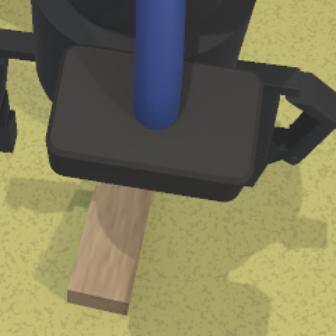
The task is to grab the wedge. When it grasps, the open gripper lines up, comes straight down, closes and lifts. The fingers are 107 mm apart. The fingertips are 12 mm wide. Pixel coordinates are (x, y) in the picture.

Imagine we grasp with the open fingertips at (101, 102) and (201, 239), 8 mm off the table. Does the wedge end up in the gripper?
No.
